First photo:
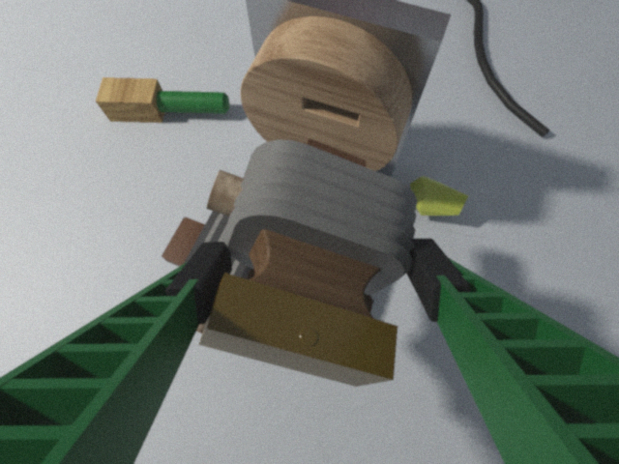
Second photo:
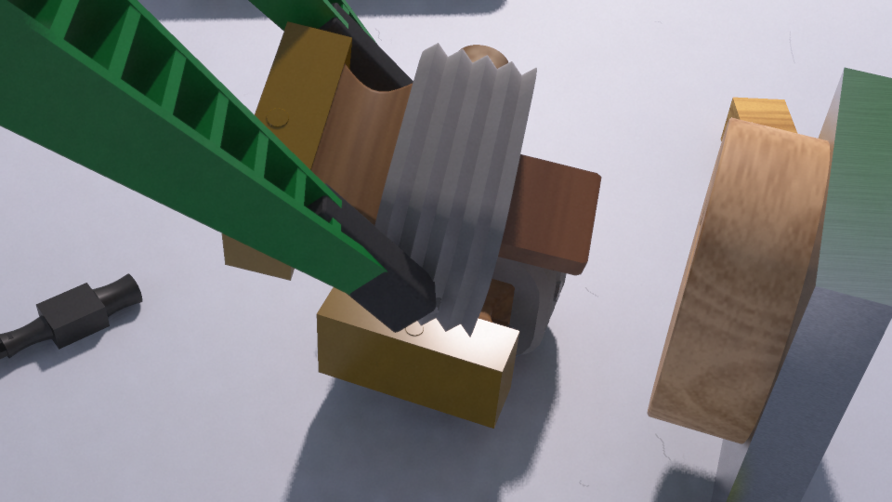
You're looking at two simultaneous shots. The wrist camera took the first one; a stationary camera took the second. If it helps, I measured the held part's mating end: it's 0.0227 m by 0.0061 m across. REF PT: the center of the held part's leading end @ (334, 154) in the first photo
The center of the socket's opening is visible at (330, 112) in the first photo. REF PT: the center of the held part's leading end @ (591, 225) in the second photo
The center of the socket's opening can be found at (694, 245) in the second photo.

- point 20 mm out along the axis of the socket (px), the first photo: (312, 151)
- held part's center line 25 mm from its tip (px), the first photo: (323, 211)
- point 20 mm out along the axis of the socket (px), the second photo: (607, 222)
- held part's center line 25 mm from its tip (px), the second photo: (479, 197)
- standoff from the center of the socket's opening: 22 mm
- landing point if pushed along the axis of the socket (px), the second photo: (693, 252)
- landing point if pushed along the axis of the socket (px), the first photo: (354, 108)

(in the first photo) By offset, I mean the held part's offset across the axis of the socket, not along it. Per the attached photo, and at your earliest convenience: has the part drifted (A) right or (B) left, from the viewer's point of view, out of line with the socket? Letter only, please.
A

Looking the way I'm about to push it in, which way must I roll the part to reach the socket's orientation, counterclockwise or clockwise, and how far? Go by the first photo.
Counterclockwise, 17°.

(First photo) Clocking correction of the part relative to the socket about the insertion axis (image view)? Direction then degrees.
CCW 17 deg

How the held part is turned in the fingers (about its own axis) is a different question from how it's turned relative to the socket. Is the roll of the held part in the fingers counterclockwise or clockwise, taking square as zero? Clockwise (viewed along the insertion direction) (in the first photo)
clockwise

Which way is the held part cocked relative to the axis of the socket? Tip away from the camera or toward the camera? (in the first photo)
away

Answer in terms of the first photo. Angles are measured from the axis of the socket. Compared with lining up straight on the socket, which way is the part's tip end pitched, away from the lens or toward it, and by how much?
Away from the lens, 9°

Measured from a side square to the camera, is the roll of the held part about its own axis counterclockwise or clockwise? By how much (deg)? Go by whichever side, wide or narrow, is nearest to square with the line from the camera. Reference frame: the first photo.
15 degrees clockwise

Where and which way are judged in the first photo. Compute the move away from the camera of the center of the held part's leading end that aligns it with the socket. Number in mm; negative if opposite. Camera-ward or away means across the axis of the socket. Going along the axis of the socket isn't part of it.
+8

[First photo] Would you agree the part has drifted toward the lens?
Yes

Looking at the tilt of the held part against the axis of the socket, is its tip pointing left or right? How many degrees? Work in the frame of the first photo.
8 degrees left

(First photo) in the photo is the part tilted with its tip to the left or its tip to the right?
left

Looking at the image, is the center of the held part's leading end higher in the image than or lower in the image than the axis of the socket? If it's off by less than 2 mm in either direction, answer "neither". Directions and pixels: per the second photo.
neither

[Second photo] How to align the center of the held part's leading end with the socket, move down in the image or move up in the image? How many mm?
1 mm up
